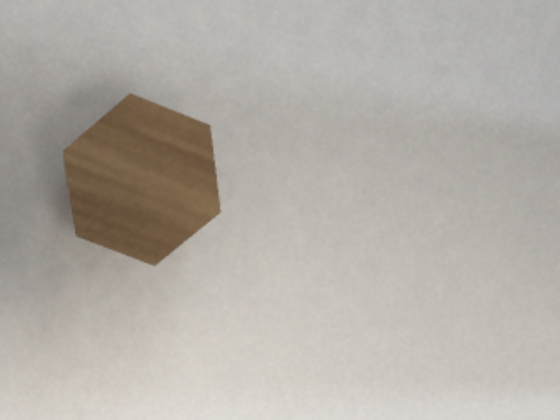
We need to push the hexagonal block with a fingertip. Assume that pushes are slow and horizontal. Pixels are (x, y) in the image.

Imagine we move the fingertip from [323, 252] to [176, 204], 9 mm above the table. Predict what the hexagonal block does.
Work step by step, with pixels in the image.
In the image, it goes mostly left.
The center of mass is at [135, 186]. Projected to the push's height, it's at [131, 189].
The push's line passes through the center of mass.
Pushing left, through the center of mass, slides it with almost no turn.
Answer: It slides along with almost no turn.
